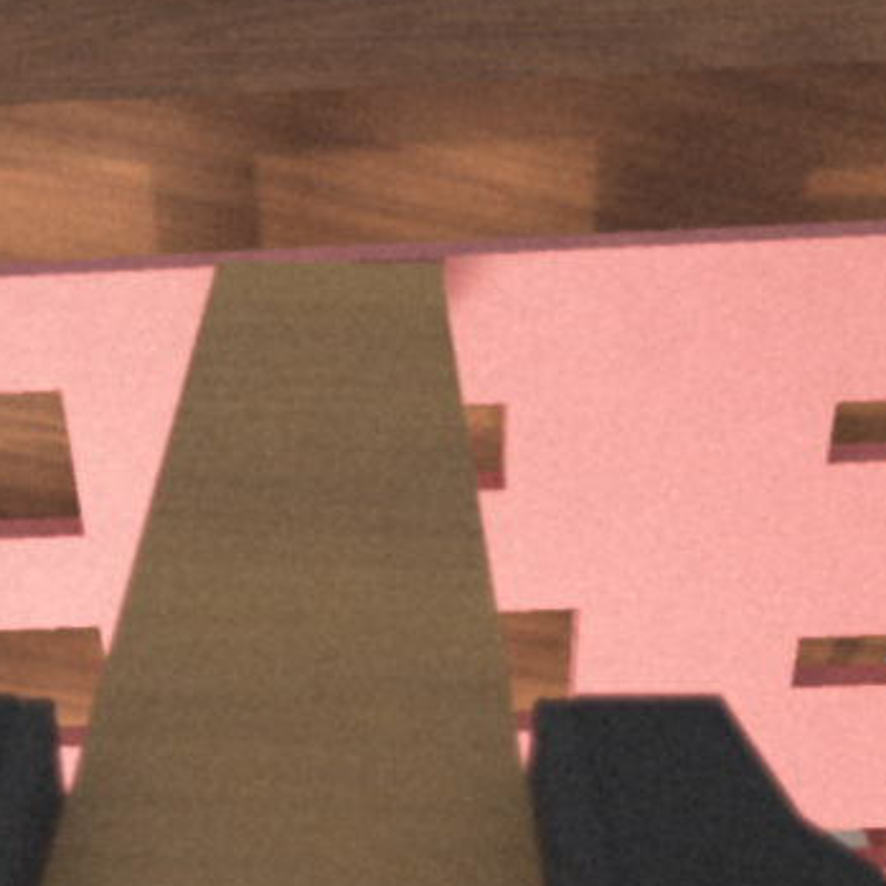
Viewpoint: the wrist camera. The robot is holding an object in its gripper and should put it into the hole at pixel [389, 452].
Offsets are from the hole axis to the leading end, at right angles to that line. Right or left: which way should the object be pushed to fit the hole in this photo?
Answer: It should be pushed to the right.

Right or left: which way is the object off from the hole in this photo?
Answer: It's off to the left.

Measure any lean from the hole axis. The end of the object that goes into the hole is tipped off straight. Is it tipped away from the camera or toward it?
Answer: away

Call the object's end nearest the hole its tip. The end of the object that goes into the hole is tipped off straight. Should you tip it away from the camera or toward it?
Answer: toward

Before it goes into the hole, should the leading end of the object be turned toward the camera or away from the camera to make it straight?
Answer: toward

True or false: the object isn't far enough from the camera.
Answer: True

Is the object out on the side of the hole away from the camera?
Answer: No

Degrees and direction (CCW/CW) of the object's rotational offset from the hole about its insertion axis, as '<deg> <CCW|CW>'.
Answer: 3 CW

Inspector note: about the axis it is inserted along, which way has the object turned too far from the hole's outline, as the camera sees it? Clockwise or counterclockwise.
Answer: clockwise

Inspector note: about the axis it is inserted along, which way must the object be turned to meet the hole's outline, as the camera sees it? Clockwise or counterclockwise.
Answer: counterclockwise
